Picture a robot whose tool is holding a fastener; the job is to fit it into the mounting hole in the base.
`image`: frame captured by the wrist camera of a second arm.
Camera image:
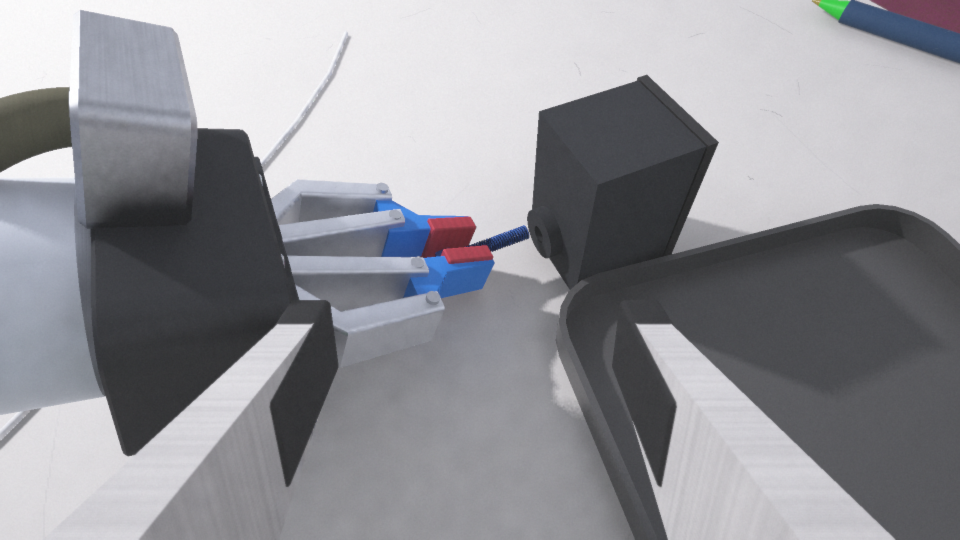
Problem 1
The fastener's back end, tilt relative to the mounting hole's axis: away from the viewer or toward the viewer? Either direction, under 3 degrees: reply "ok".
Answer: ok
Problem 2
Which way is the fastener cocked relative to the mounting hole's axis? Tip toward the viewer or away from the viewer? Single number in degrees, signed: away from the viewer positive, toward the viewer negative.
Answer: 0
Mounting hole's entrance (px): x=538, y=234
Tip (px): x=526, y=231
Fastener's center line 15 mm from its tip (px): x=491, y=244
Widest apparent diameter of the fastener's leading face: 15 px
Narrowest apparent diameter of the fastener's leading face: 5 px
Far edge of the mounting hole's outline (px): x=535, y=235
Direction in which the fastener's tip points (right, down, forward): [0.92, -0.34, 0.21]
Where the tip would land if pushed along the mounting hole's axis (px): x=535, y=228
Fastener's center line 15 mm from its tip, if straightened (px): x=491, y=244
